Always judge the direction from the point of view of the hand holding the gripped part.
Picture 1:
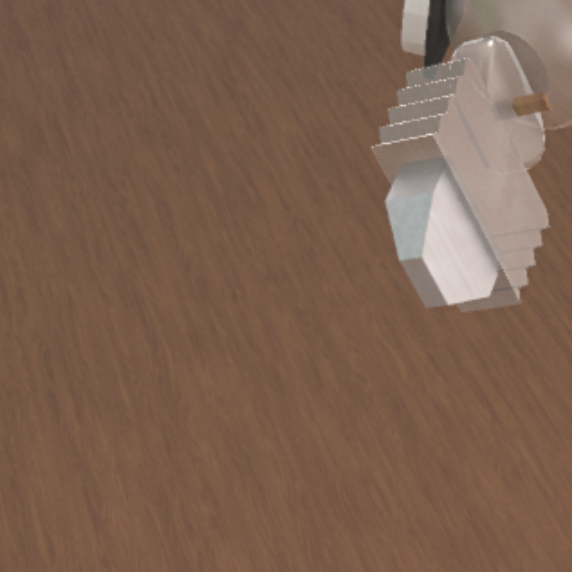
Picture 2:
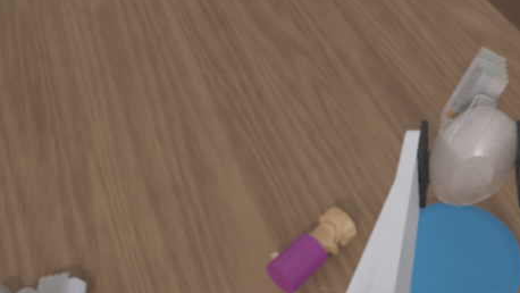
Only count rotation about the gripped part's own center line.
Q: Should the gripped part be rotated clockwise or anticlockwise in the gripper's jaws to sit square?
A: anticlockwise

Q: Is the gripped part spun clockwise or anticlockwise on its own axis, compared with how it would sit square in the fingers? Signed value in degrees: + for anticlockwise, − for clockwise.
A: -30

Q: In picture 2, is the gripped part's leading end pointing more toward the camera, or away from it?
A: away
